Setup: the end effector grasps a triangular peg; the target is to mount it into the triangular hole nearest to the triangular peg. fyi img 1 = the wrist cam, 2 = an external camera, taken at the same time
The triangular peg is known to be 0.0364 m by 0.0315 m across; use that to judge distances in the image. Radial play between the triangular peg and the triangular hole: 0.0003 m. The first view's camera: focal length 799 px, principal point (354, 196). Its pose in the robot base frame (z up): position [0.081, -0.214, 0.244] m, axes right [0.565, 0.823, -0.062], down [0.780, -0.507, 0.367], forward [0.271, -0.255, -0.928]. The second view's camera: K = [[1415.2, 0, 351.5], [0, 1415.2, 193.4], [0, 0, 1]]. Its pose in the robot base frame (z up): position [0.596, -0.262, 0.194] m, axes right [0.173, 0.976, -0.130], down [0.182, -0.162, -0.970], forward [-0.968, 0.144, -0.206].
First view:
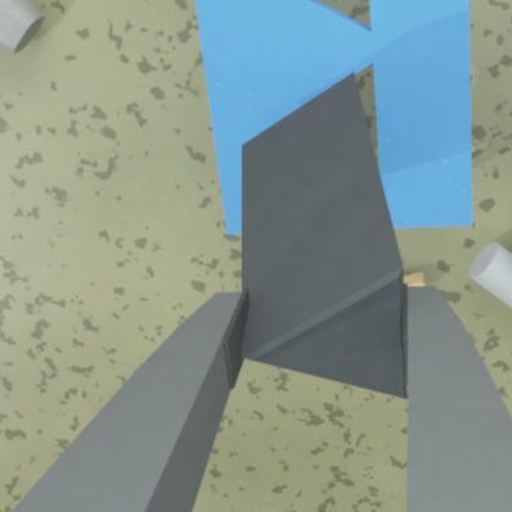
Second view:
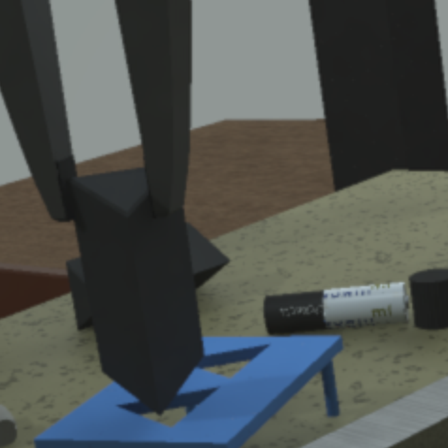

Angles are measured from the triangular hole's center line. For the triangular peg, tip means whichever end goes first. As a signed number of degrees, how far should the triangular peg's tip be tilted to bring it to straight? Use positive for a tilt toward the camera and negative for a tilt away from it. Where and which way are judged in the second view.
+17°
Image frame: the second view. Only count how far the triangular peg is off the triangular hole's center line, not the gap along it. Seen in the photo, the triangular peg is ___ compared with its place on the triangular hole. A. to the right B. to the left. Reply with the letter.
B
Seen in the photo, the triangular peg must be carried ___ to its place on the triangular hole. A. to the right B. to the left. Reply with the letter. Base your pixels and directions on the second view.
A
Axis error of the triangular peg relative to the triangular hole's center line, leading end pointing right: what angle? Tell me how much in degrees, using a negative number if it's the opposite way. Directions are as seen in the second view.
0
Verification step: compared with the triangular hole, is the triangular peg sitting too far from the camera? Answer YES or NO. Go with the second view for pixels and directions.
YES
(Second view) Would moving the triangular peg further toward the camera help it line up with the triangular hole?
Yes
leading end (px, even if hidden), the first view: (319, 134)
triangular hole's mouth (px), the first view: (338, 130)
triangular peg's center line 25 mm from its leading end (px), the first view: (327, 187)
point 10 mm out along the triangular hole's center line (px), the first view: (335, 141)
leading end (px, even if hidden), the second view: (156, 382)
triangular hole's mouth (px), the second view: (169, 406)
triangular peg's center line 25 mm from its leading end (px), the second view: (146, 323)
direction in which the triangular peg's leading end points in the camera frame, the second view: [0.07, 0.87, 0.48]
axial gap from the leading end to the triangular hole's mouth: 0.008 m
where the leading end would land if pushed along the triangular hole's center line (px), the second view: (159, 404)
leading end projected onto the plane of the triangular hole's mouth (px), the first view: (322, 126)
